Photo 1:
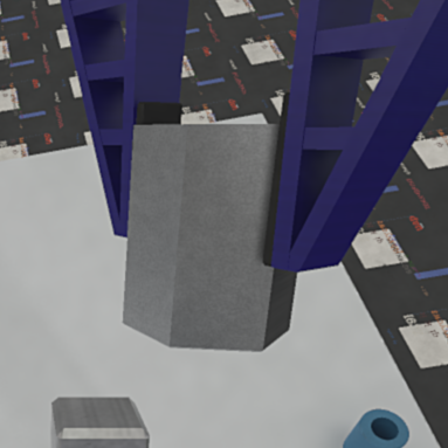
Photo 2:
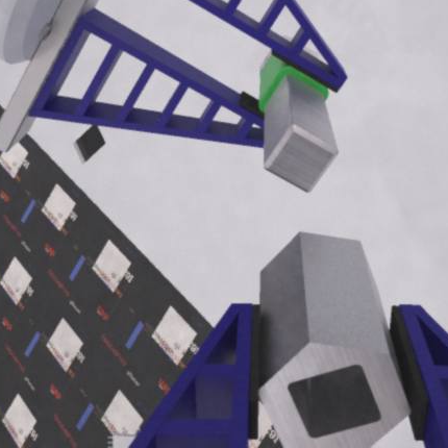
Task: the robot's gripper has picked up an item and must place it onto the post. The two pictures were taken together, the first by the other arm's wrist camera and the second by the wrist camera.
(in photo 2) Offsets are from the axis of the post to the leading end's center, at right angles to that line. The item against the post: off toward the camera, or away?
away

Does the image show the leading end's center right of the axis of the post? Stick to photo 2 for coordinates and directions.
yes

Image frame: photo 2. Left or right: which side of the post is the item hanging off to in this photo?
right
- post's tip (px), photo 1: (98, 411)
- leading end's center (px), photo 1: (204, 328)
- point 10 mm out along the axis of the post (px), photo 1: (101, 345)
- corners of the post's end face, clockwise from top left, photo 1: (58, 397), (129, 397), (142, 428), (63, 428)
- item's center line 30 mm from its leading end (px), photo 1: (223, 137)
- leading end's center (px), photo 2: (319, 279)
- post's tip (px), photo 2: (301, 161)
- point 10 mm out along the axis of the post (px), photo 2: (303, 183)
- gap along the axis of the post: 7.4 mm
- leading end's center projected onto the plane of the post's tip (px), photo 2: (316, 258)
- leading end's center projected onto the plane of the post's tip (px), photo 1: (200, 370)
